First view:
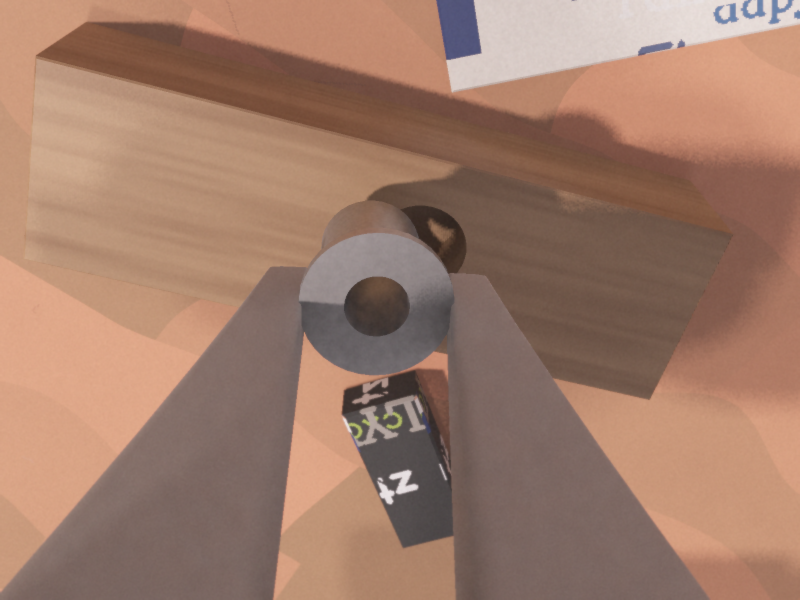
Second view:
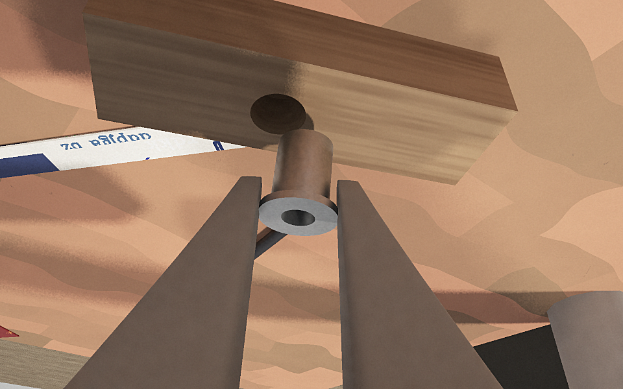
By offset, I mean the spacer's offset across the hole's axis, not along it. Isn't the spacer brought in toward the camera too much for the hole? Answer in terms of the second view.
No
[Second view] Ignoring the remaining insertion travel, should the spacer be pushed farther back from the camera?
No.
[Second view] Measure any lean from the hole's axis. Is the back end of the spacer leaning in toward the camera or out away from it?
away
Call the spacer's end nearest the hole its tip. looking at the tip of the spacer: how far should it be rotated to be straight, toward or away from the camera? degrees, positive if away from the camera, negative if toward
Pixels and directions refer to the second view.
+6°
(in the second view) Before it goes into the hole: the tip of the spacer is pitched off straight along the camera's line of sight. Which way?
Toward the lens
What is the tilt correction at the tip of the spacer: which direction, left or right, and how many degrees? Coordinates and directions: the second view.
Left, 3°
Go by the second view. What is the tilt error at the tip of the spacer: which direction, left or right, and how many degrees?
Right, 3°
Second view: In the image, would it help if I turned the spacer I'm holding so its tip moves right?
No
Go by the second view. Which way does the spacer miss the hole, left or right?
right
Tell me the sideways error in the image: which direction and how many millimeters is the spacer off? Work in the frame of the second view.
Right, 7.9 mm
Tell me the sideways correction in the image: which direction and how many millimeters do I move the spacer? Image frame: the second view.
Left, 7.9 mm
